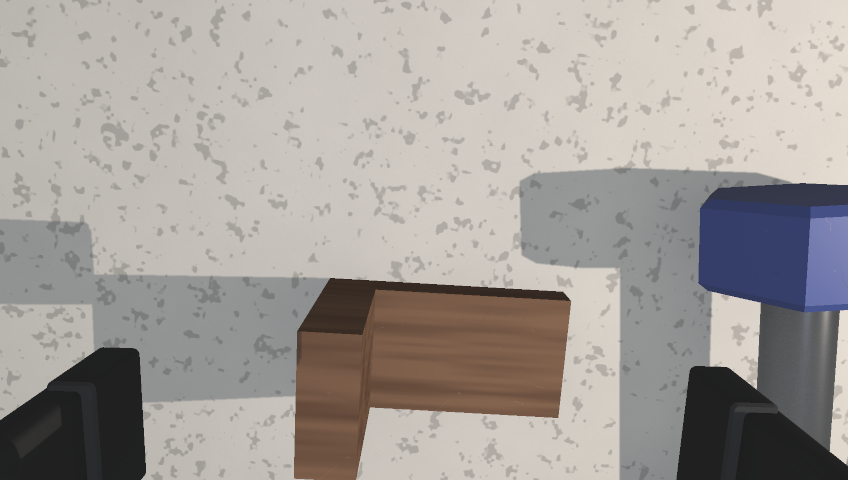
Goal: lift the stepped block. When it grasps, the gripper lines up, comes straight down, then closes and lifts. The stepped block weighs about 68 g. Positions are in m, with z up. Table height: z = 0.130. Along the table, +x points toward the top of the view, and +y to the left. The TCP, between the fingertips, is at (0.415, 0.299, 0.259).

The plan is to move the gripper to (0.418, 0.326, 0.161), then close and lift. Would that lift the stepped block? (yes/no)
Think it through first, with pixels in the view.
Open fingertips: (193, 276) and (490, 285)
Their height above the table: 0.031 m
Way in: clear.
The fingers overlap it by 0.034 m from their tips.
Width at the pads: 0.019 m
Once gripped, the pads press on it head-on.
Weight: about 68 g
Center of mass: (401, 358), 0.032 m horizontally from the middle of where it's gripped
The pads can hold that.
Answer: yes
